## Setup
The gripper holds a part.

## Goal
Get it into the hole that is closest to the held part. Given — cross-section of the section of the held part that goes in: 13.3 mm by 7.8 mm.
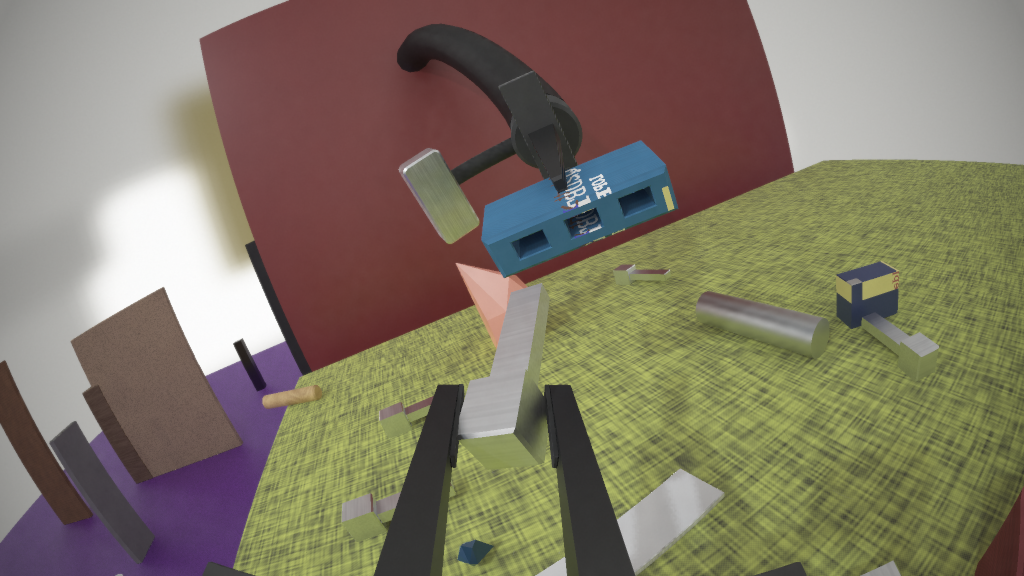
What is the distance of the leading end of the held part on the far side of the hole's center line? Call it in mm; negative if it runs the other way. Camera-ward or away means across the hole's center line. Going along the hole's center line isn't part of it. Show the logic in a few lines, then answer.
Leading end at x=530, y=293, hole at x=531, y=245
Gap along the axis ≈ 29.7 mm
Pushed straight in, it lands at x=527, y=254
Its miss has a component of 9.2 px away from the camera
Scale that way ≈ 1.93 px/mm
Offset = 9.2 / 1.93 = 4.8 mm
Final answer: 4.8
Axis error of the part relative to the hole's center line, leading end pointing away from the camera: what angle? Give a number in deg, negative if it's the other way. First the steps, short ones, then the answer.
Leading end at x=530, y=293
50 mm back along its center line: x=511, y=394
If it were straight, that would be at x=538, y=392
The difference has a component of 1.2 px away from the camera
At about 2.11 px/mm, that's 1.2 / 2.11 = 0.6 mm
Its tail end leans asin(0.6 / 50) = 1° that way, so its leading end points towards the camera
Final answer: -1
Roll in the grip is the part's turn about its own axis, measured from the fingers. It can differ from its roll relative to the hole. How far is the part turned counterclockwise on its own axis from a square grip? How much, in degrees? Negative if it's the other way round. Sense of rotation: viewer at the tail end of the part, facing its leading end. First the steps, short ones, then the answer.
Across its leading end, its midline runs from x=517, y=297 to x=544, y=289
Square in the fingers, that would run from x=515, y=292 to x=545, y=295
So it's rolled about 27° counterclockwise
Final answer: 27
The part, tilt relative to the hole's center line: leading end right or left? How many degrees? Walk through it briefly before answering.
Leading end at x=530, y=293
50 mm back along its center line: x=511, y=394
If it were straight, that would be at x=538, y=392
The difference has a component of 27.2 px left
At about 3.31 px/mm, that's 27.2 / 3.31 = 8.2 mm
Its tail end leans asin(8.2 / 50) = 9° that way, so its leading end points right
Final answer: right, 9 degrees
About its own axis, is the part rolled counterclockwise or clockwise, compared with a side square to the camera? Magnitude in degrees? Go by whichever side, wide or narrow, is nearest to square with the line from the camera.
counterclockwise, 33 degrees
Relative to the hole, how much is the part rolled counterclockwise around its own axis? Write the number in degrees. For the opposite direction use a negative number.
1
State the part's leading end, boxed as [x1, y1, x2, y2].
[513, 283, 547, 303]
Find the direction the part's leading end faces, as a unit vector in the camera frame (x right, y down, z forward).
[0.15, -0.60, 0.79]
